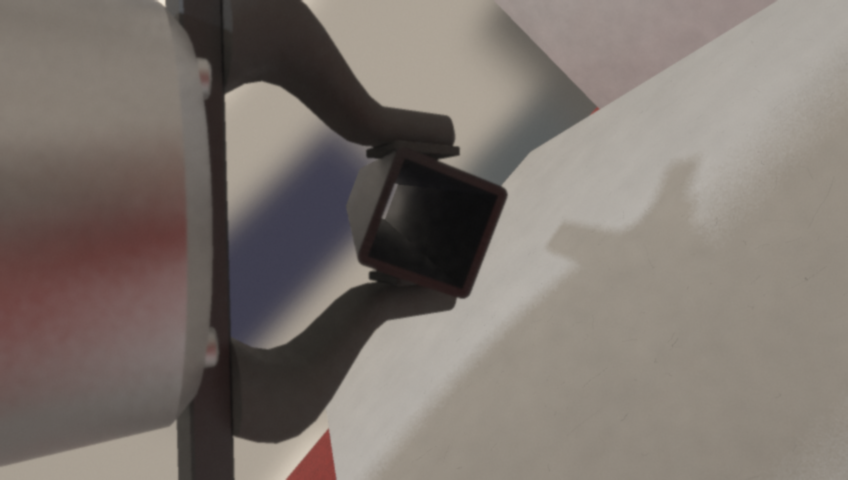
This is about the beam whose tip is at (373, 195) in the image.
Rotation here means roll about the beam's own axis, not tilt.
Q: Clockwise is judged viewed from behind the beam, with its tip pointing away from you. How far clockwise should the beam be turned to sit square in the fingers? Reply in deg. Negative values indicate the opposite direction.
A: -21
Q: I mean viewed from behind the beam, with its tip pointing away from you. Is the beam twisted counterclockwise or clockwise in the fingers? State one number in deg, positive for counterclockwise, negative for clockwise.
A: -21
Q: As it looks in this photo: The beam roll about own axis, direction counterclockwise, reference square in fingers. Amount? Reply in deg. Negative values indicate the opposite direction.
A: -21
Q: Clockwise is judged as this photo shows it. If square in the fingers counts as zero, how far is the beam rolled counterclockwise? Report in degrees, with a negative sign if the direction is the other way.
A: -21
